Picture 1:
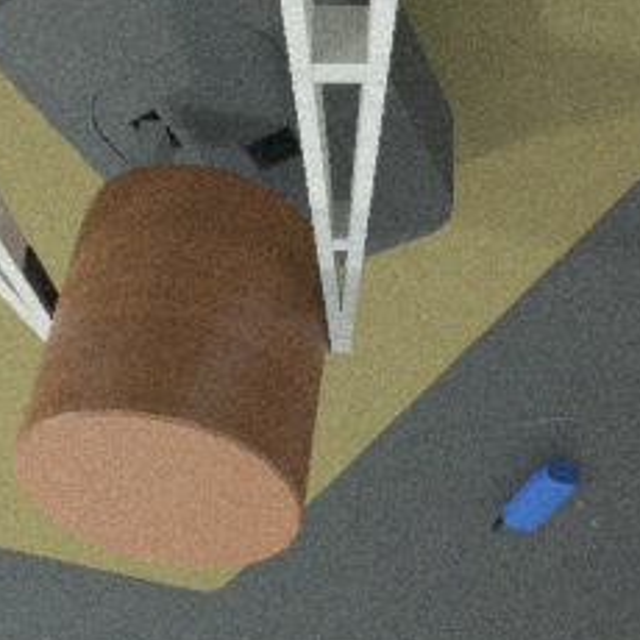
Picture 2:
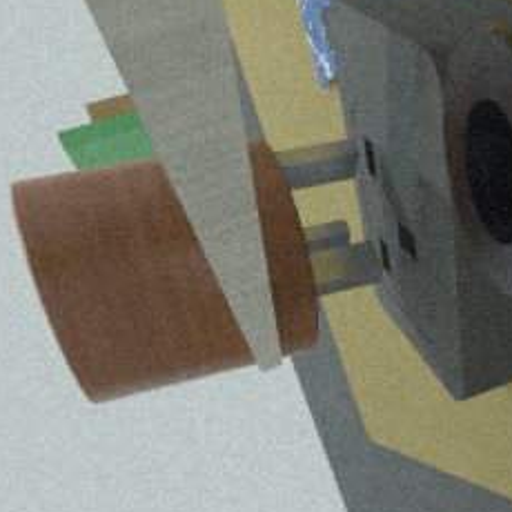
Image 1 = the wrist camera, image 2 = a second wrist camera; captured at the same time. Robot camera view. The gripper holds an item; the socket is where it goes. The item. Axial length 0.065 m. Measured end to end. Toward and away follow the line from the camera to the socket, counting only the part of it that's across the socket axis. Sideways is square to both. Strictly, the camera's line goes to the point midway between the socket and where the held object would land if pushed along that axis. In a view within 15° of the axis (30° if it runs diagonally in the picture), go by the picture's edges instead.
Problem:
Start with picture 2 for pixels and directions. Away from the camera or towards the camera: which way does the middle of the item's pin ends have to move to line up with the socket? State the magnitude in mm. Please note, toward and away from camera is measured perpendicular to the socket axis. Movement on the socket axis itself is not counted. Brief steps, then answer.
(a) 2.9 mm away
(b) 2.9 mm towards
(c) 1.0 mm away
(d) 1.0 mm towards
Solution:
Picture 2: tip at (365, 233), socket at (393, 227)
Picture 1: tip at (226, 198), socket at (239, 164)
Let g be the gap along the axis, d the offset away from picture 2's camera, and s the offset downward in picture 2
s ≈ -0.6 mm
In picture 2 it looks 6.3 mm out along the axis: 0.96 g + 0.28 d = 6.3
In picture 1 it looks 5.7 mm out along the axis: 0.68 g + 0.68 d + 0.28 s = 5.7
Solving: g = 5.7 mm, d = 2.9 mm
So: b

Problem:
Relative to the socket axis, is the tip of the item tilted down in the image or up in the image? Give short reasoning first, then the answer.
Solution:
Tip at (365, 233)
50 mm back along its center line: (133, 283)
If it were straight, that would be at (142, 305)
The difference has a component of 23.5 px up in the image
At about 5.36 px/mm, that's 23.5 / 5.36 = 4.4 mm
Its back end leans asin(4.4 / 50) = 5° that way, so its tip points down in the image
So: Down

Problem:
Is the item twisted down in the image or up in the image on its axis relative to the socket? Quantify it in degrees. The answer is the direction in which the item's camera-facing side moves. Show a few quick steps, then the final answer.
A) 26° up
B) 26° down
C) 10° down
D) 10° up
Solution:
Across its tip, its midline runs from (347, 192) to (383, 275)
Matched to the socket, that would run from (348, 213) to (384, 255)
So it's rolled about 26° down in the image
So: B

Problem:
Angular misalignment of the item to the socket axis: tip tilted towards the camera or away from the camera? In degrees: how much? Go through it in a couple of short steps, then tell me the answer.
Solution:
If it were straight, the item would be seen about 76° from end-on
It's seen about 73° from end-on
Its back end leans 76 - 73 = 3° towards the camera, so its tip points away from the camera
So: 3° away
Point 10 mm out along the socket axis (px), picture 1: (235, 208)
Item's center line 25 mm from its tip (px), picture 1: (204, 302)
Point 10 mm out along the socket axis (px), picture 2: (350, 241)
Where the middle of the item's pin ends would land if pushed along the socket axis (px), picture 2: (389, 225)
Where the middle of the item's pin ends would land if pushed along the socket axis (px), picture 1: (229, 173)

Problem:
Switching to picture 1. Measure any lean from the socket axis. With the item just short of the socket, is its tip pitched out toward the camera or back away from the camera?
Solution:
Back away from the camera

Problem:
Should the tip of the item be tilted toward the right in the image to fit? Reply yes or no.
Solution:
no

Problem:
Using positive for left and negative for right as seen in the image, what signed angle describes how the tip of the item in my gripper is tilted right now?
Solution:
-4°
